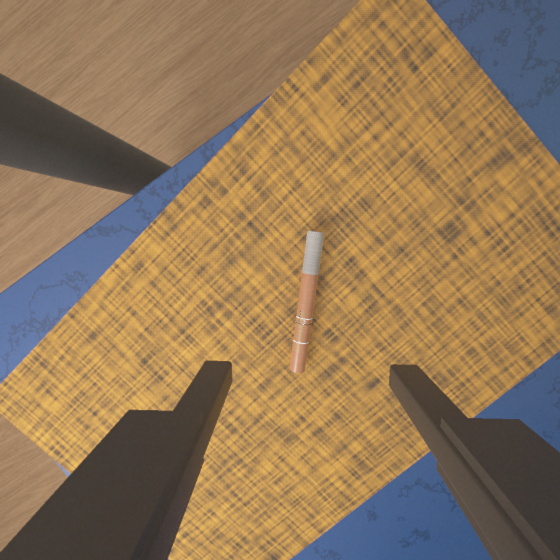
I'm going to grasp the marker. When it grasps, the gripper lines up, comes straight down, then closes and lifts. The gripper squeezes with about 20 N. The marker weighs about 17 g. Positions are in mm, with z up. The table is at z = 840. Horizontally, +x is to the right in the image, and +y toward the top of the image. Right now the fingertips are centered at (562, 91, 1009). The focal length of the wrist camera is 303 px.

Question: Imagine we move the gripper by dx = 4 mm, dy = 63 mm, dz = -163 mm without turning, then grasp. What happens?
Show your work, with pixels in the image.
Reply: Open fingertips: (267, 232) and (341, 233)
Their height above the table: 7 mm
Way in: clear.
The fingers overlap it by 9 mm from their tips.
Width at the pads: 15 mm
Once gripped, the pads press on it head-on.
Weight: about 17 g
Center of mass: (306, 302), 68 mm horizontally from the middle of where it's gripped
The pads can hold that.
Answer: It's held firmly, and lifts cleanly.
